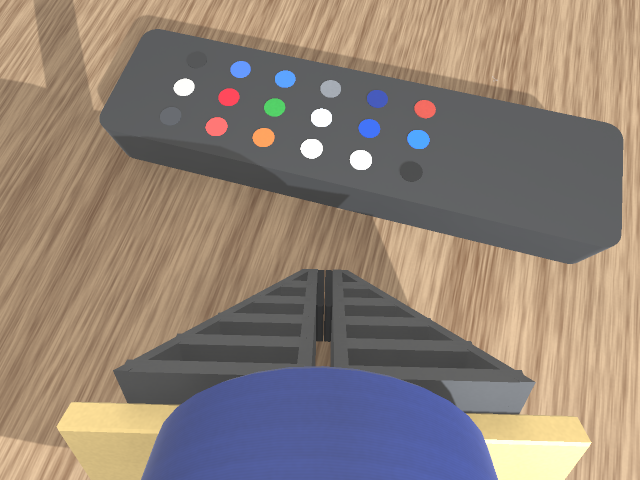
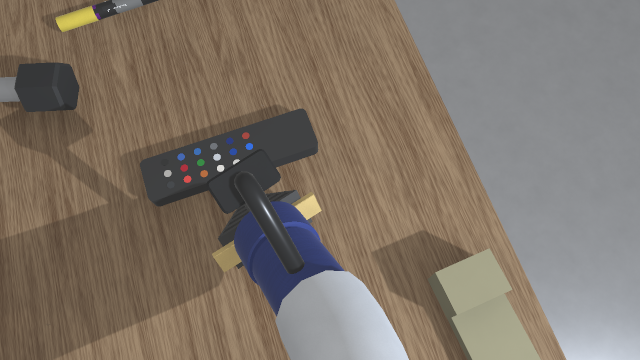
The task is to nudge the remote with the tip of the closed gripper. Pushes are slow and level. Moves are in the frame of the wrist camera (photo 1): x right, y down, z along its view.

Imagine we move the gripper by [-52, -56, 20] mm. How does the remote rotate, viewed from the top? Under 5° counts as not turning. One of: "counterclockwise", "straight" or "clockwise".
clockwise

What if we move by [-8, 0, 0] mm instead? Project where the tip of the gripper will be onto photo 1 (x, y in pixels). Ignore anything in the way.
[298, 287]

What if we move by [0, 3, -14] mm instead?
[325, 305]
